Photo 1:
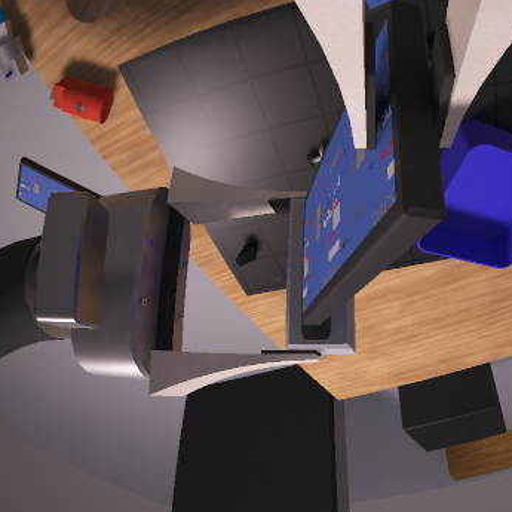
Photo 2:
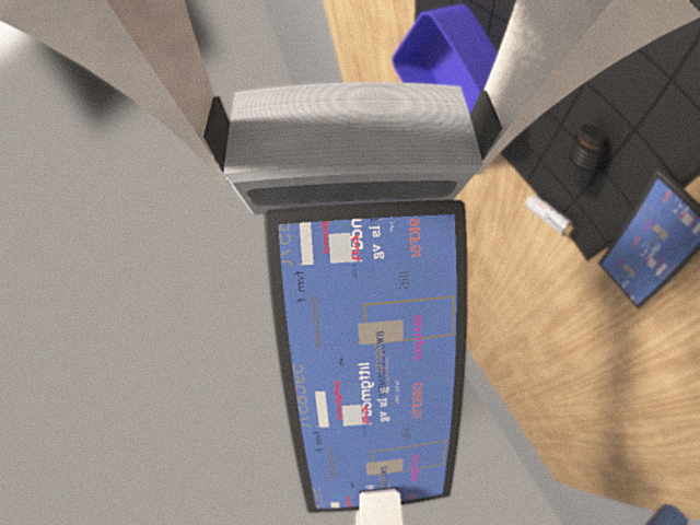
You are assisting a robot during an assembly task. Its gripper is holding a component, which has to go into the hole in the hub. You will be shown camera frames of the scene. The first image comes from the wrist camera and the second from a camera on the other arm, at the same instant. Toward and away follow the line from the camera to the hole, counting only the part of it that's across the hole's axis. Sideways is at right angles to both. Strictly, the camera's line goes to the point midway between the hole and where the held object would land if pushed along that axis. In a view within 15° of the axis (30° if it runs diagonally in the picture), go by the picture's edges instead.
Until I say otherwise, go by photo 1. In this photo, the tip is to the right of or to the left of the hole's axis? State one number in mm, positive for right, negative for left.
0

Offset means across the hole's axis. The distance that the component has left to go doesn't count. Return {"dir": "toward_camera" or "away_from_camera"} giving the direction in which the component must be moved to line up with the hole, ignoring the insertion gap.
{"dir": "toward_camera"}

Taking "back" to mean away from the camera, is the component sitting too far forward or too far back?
too far back

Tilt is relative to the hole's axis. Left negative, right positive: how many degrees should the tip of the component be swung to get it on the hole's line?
17°

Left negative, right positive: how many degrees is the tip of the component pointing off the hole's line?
-17°

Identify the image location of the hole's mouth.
(316, 269)

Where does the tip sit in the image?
(311, 259)

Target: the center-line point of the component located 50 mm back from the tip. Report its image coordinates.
(334, 220)

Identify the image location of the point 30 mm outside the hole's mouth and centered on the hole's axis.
(307, 250)

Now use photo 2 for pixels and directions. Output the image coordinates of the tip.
(366, 203)

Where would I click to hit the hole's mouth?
(353, 192)

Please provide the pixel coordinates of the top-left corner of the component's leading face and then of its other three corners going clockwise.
(267, 209), (460, 199), (453, 200), (271, 210)

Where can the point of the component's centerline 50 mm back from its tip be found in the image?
(374, 349)

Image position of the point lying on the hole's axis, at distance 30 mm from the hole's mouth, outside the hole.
(360, 281)

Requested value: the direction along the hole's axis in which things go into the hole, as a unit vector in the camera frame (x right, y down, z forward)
[-0.06, -0.97, 0.23]

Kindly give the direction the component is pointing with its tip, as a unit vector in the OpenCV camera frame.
[-0.06, -0.99, -0.09]

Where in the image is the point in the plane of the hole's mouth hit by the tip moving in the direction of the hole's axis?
(365, 189)

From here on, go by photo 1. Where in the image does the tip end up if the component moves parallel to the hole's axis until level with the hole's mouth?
(312, 262)

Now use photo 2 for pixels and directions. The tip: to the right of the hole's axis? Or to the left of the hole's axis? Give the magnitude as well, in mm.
right, 4 mm

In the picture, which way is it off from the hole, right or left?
right

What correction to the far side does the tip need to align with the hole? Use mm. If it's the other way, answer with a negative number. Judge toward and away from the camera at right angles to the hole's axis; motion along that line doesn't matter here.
1
